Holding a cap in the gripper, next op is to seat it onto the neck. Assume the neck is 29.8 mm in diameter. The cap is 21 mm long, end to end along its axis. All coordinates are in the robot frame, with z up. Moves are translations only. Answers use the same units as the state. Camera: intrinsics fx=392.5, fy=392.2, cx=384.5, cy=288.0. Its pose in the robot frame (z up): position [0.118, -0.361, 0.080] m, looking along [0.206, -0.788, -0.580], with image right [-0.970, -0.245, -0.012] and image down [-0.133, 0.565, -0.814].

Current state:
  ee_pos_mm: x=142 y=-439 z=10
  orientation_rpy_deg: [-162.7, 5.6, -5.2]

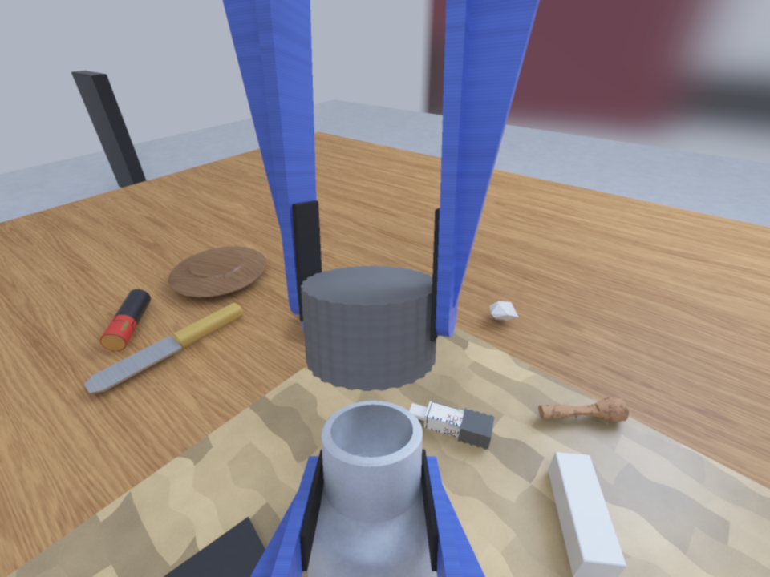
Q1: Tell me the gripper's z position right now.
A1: 10

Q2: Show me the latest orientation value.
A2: [-162.7, 5.6, -5.2]

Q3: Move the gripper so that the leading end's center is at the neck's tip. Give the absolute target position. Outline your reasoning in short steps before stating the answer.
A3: Now at x=142 y=-439 z=10
Move by x=-2 y=7 z=-23
x: 142 - 2 = 140
y: -439 + 7 = -432
z: 10 - 23 = -13
Answer: x=140 y=-432 z=-13
